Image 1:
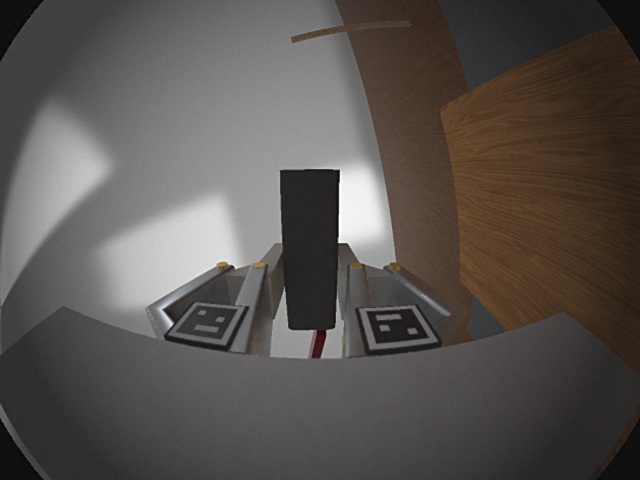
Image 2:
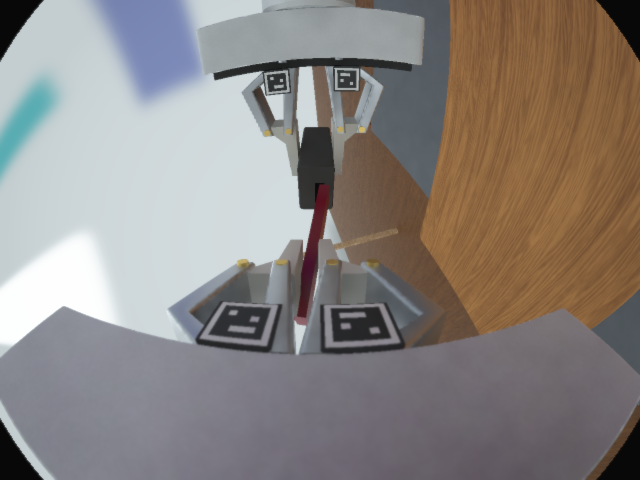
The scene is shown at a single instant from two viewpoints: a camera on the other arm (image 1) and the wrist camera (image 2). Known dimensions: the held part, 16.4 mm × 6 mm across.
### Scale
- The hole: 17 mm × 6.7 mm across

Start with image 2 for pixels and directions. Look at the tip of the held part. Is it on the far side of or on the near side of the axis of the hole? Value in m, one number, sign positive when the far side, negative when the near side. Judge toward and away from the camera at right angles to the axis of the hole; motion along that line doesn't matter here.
-0.006
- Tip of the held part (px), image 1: [321, 325]

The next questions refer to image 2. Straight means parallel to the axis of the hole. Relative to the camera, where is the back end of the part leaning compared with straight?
Away from the camera

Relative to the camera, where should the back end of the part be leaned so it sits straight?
Toward the camera
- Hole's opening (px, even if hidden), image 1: [316, 307]
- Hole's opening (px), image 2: [319, 193]
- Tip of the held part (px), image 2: [324, 193]
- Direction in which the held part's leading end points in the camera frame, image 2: [0.14, -0.82, 0.56]
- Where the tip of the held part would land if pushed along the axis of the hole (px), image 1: [321, 313]
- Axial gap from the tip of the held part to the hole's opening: 0.009 m
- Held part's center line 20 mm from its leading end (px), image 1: [316, 345]
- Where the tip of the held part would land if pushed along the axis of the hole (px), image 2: [324, 186]
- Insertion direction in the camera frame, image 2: [0.00, -0.74, 0.68]
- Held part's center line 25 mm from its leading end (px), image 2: [319, 222]

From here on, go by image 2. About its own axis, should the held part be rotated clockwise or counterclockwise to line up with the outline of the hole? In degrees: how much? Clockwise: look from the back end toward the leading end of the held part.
2° clockwise
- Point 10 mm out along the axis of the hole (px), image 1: [316, 320]

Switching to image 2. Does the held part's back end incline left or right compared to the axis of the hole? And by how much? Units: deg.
8° left
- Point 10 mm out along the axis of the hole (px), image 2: [319, 201]

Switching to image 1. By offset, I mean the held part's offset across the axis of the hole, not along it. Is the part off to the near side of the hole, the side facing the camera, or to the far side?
near

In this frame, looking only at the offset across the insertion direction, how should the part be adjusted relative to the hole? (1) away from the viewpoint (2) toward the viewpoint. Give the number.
1
